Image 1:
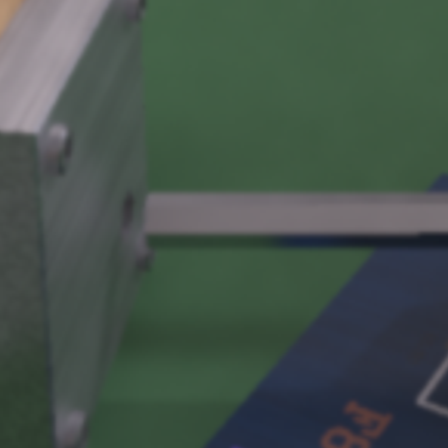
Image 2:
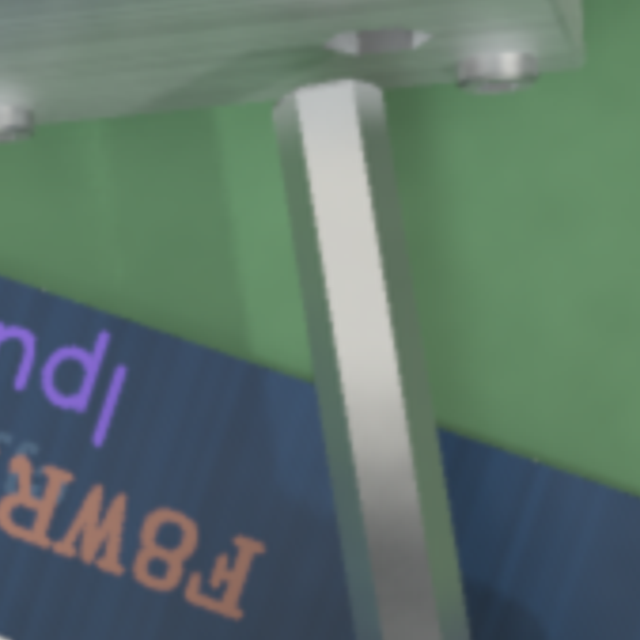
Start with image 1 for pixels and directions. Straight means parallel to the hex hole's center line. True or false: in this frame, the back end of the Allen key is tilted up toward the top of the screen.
True
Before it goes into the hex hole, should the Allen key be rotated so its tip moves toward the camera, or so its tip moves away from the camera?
It should be rotated so its tip moves away from the camera.
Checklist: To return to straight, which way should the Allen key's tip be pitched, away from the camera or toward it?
The tip should be pitched 5° away from the camera.
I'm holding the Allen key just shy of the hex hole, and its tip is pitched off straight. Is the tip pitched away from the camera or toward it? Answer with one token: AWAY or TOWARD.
TOWARD
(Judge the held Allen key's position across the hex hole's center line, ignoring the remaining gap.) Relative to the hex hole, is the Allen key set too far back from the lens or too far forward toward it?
Too far forward toward the lens, 3.6 mm.
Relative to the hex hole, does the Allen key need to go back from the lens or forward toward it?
Back from the lens, 3.6 mm.
